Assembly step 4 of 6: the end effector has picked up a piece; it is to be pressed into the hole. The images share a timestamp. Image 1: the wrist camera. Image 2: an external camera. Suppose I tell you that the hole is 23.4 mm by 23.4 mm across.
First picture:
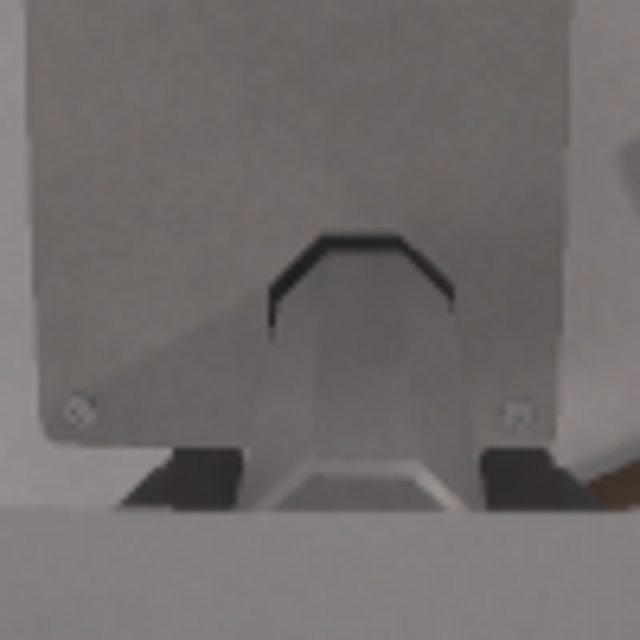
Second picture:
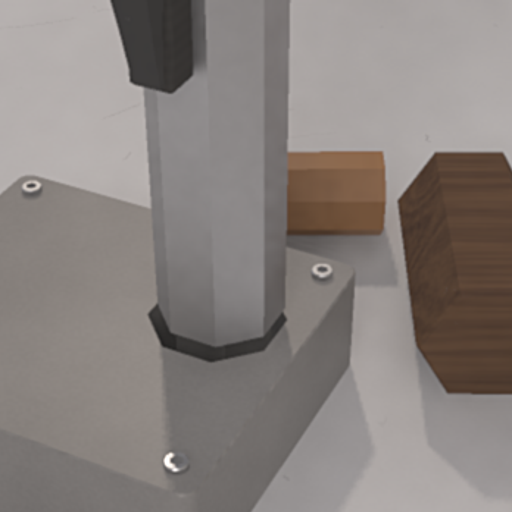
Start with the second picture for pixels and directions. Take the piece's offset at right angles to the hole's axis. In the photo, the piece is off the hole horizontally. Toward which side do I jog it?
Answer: The left side
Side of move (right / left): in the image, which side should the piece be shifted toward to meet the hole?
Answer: Left
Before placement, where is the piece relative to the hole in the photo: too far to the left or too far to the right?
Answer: It's too far to the right.
